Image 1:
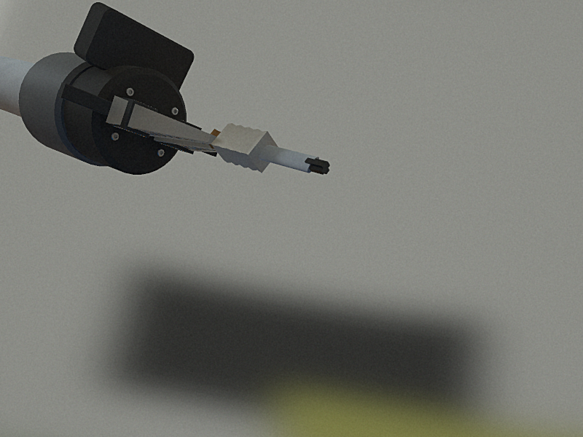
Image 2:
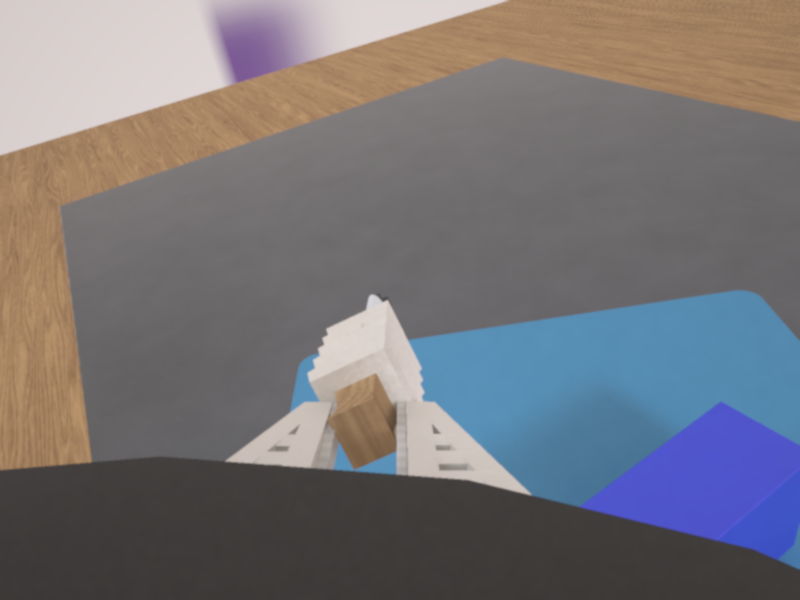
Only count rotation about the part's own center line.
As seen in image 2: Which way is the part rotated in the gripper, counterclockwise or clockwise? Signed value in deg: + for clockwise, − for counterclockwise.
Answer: -25
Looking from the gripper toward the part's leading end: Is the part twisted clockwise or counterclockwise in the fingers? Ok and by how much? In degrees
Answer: Counterclockwise, 25°
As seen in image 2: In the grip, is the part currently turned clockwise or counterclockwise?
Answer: Counterclockwise
